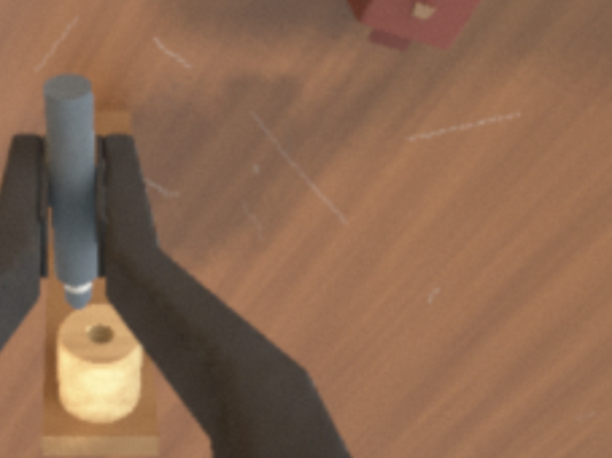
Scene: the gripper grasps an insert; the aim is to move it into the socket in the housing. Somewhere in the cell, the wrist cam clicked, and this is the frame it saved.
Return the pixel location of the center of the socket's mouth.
[100, 333]
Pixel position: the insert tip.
[78, 305]
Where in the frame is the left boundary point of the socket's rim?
[86, 333]
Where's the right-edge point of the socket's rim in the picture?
[114, 333]
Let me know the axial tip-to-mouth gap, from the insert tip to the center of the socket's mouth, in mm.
13.7 mm
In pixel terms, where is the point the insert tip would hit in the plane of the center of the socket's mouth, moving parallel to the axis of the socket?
[78, 370]
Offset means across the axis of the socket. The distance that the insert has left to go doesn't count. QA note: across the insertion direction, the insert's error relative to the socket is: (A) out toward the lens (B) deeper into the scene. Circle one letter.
A
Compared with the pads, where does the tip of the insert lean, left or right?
Right
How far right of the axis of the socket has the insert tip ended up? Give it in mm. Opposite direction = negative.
-3.4
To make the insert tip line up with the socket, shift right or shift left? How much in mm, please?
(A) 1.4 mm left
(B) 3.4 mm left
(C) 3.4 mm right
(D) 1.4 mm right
C
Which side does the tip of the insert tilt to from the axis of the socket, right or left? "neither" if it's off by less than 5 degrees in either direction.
neither
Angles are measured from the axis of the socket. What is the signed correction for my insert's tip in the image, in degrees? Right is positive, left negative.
-2°
